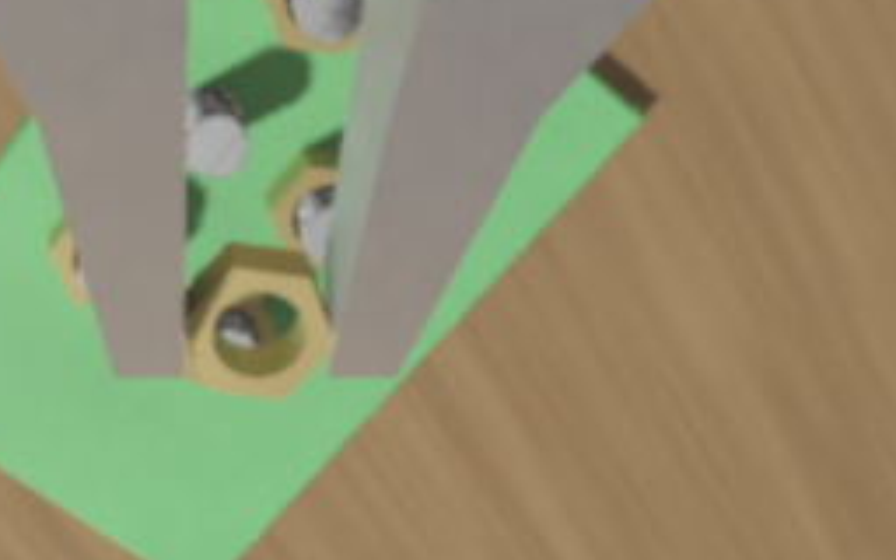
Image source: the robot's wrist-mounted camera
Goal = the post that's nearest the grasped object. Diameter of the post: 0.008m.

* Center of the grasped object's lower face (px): (254, 305)
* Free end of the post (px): (216, 147)
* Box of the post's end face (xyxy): [184, 116, 249, 178]
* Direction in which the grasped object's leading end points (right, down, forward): [-0.02, -0.49, 0.87]
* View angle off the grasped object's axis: 25°
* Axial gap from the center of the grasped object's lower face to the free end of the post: 41 mm
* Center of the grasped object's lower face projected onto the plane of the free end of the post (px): (217, 161)
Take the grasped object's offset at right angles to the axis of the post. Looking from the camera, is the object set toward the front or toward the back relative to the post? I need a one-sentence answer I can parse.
It is set toward the back.
